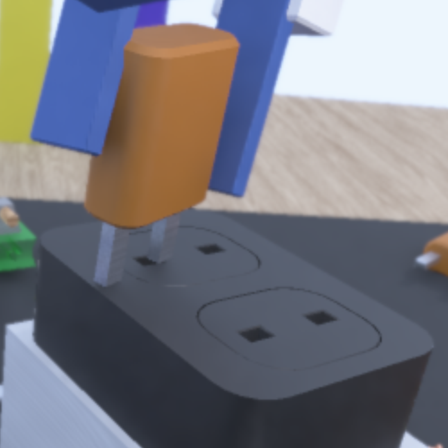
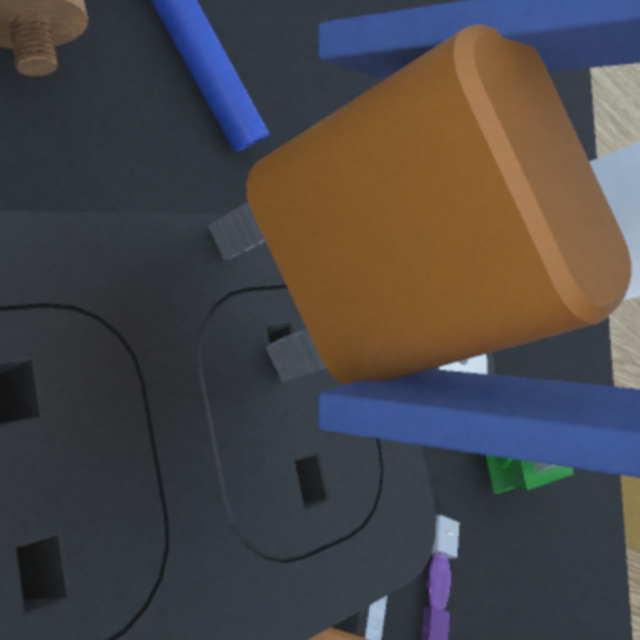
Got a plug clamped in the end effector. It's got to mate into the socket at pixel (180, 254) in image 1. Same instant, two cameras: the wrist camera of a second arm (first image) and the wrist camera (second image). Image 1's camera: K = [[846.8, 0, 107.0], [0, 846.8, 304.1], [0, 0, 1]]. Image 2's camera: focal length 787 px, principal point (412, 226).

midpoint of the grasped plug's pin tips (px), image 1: (134, 270)
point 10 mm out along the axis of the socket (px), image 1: (185, 221)
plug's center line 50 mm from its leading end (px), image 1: (167, 86)
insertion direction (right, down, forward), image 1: [-0.10, 0.88, 0.46]
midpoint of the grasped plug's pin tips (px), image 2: (252, 300)
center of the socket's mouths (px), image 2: (297, 413)
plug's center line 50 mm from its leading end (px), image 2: (477, 199)
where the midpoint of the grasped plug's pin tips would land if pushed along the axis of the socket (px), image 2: (250, 301)
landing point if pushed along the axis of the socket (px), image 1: (134, 271)
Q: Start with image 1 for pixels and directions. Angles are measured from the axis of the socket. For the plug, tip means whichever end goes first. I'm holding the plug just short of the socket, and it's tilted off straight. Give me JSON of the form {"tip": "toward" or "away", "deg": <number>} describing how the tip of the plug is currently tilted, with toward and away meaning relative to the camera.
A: {"tip": "away", "deg": 3}
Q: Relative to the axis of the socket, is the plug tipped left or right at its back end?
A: right
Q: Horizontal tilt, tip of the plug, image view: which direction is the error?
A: Left
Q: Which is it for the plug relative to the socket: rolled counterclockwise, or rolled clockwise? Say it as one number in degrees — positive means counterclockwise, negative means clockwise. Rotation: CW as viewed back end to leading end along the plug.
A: +16
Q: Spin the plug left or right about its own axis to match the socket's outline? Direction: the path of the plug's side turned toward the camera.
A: left
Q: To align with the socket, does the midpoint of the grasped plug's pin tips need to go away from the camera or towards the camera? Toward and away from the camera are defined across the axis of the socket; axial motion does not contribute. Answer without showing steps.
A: away
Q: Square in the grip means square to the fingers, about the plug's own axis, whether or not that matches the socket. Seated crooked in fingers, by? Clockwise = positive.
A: -18°
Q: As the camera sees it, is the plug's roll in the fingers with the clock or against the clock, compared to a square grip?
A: against the clock
